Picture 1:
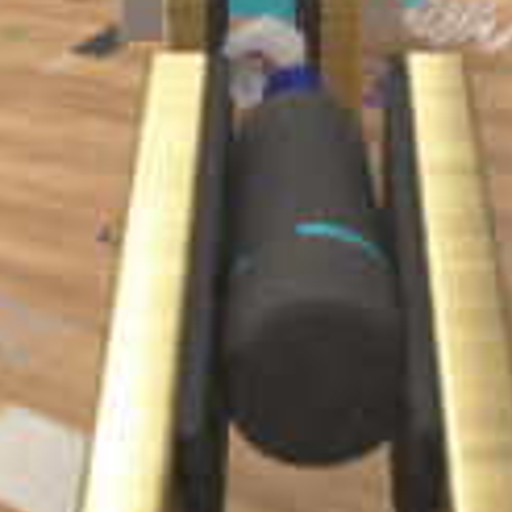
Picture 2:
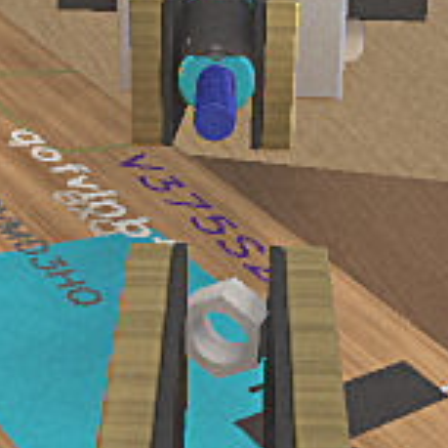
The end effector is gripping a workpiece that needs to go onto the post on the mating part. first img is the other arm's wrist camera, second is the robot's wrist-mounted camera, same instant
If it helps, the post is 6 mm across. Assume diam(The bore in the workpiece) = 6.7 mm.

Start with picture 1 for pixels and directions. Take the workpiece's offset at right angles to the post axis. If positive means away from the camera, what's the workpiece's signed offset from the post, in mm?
+10 mm

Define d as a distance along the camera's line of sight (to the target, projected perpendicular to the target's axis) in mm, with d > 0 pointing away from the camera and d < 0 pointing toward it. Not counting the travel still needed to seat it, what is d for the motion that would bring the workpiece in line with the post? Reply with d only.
-10

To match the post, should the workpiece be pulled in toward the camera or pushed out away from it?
Pulled in

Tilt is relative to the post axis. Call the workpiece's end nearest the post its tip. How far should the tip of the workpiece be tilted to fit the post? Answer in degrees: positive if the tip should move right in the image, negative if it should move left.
+20°

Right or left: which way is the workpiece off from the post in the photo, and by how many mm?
Left, 4 mm
